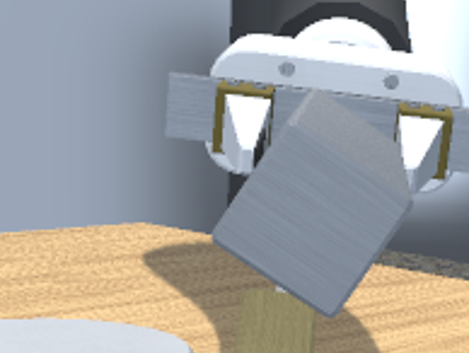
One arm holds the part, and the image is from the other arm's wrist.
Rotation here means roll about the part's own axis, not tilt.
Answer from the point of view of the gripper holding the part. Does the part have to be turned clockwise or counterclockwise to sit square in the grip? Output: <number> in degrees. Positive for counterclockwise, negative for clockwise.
-28.0

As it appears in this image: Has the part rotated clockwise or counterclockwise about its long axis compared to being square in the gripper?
Clockwise

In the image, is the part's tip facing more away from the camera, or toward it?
Toward

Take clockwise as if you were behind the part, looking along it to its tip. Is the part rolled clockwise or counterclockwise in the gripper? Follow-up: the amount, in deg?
Counterclockwise, 28.0°
